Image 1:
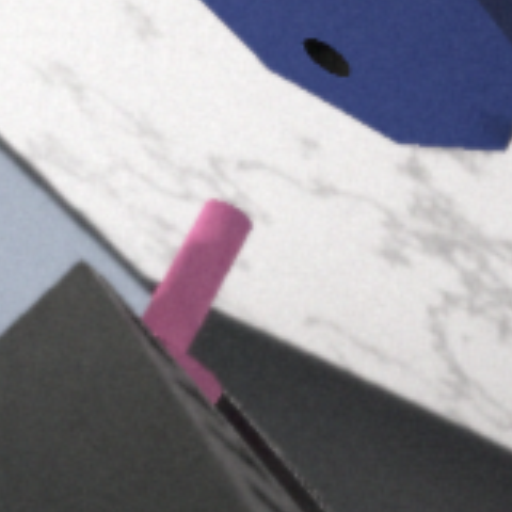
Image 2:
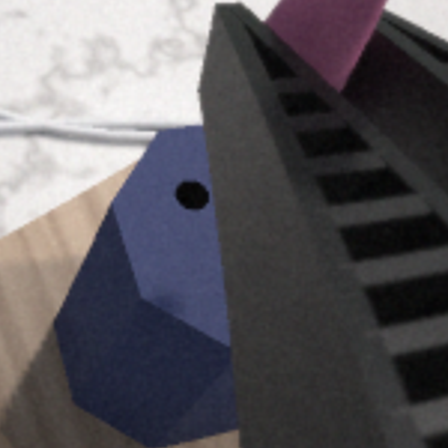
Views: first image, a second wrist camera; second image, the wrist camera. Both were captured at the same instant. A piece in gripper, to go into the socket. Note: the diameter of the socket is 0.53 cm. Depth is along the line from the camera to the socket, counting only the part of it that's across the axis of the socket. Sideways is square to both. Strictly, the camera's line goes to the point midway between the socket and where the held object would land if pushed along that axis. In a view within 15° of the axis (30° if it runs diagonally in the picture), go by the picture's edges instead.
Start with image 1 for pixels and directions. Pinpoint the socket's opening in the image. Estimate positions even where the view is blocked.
(326, 57)
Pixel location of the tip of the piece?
(229, 213)
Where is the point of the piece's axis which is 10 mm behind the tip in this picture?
(175, 312)
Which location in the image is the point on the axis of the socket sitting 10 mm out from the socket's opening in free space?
(269, 139)
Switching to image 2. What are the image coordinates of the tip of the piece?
(246, 138)
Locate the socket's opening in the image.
(192, 195)
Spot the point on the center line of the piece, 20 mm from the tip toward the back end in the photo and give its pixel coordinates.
(298, 59)
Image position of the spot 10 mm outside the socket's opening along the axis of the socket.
(213, 156)
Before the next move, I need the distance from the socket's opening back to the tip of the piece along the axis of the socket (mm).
18.7
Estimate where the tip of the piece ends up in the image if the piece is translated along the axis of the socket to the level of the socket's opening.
(203, 213)
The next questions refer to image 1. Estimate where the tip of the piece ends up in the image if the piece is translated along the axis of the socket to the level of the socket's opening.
(343, 51)
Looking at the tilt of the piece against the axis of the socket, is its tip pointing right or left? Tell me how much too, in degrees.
7 degrees left
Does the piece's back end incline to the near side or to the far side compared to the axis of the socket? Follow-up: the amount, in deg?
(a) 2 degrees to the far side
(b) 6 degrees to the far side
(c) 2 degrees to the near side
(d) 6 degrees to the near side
d
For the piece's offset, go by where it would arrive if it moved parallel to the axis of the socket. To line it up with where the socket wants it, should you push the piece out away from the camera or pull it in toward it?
Push out
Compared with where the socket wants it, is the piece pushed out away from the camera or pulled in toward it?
Pulled in
